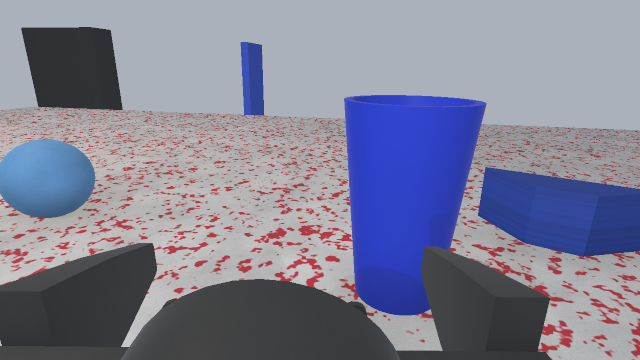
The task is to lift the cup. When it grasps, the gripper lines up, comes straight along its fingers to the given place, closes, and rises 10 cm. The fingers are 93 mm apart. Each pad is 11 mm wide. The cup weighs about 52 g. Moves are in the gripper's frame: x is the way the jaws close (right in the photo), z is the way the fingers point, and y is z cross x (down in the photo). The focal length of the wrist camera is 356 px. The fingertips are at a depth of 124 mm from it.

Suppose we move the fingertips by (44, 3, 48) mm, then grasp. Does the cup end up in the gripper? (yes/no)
yes
